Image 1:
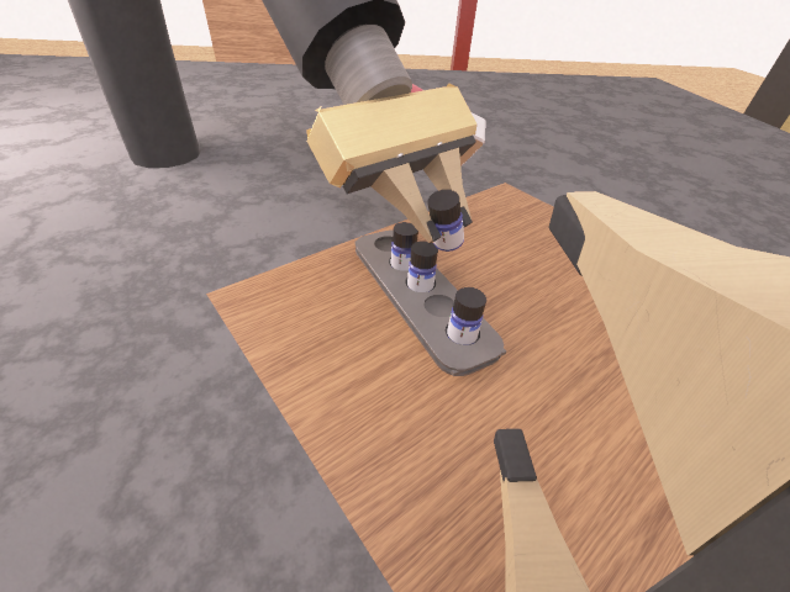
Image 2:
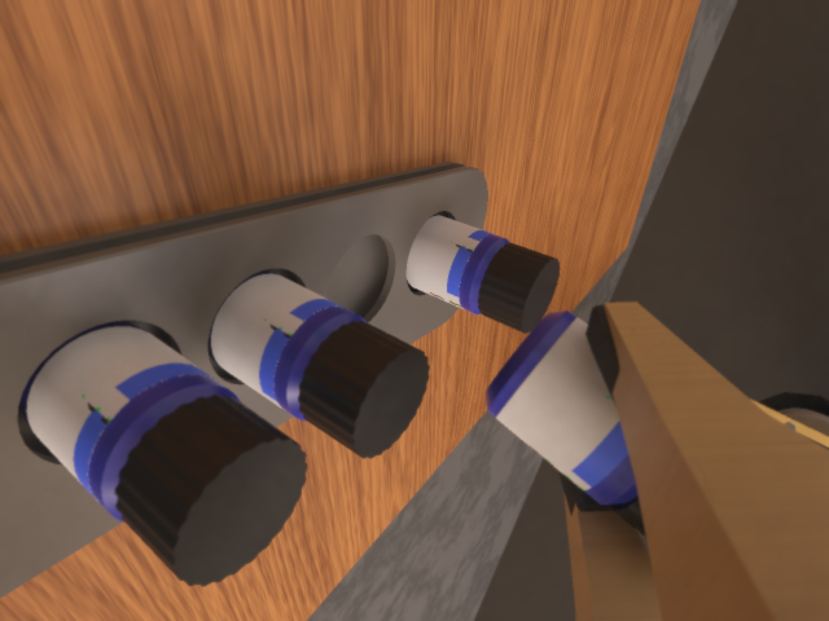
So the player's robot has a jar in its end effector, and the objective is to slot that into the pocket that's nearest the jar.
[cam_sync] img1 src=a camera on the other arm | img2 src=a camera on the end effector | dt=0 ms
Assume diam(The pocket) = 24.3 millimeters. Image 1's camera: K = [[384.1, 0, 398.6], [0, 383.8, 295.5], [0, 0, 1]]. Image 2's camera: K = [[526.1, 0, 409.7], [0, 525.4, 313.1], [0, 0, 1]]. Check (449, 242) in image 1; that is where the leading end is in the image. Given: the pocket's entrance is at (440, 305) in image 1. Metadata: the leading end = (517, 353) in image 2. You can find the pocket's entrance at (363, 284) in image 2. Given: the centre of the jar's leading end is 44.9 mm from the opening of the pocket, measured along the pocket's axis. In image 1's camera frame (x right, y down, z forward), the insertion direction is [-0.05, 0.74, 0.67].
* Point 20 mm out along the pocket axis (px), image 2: (433, 316)
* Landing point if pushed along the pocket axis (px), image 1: (440, 290)
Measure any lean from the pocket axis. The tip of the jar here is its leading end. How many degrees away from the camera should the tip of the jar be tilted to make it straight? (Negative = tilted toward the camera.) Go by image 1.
-14°
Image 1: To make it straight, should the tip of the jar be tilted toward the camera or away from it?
The tip should be tilted 14° toward the camera.
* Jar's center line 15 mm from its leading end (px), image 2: (594, 413)
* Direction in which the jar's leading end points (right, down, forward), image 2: [-0.75, -0.61, 0.26]
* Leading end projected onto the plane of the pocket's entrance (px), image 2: (322, 263)
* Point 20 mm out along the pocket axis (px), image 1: (443, 284)
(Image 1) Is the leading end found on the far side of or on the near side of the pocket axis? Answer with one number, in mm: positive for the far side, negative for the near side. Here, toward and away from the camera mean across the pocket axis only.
16
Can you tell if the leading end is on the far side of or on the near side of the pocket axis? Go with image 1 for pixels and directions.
Far side
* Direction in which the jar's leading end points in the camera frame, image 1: [0.20, 0.58, 0.79]
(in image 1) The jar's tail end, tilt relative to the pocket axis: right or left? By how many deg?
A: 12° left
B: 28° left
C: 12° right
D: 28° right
A
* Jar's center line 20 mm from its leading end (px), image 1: (446, 220)
